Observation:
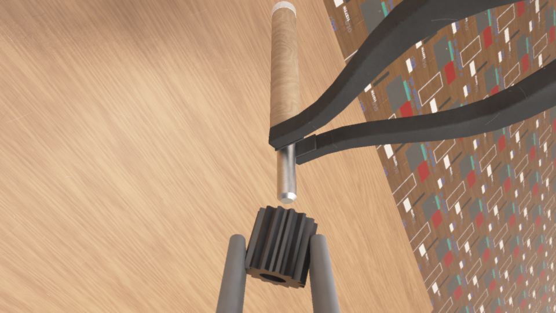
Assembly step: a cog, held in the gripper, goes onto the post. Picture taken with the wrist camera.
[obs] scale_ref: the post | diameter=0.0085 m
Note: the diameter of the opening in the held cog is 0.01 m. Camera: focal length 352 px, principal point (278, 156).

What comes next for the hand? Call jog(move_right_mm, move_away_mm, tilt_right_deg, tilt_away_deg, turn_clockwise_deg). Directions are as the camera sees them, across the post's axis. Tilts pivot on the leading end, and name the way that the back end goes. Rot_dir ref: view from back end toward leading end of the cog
jog(-0.2, 4.5, 14, -6, 0)

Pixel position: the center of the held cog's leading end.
(287, 219)

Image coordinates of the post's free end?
(286, 200)

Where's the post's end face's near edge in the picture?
(286, 197)

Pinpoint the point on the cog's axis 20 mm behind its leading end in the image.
(274, 269)

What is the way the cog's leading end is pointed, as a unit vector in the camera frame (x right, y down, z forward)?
[0.25, -0.84, 0.49]

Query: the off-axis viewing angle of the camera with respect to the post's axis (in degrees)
61°

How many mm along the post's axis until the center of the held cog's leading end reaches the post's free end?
11 mm

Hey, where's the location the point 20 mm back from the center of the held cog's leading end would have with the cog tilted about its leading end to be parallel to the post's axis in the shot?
(288, 269)

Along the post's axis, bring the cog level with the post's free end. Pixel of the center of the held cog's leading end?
(287, 195)

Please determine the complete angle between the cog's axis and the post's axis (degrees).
16°
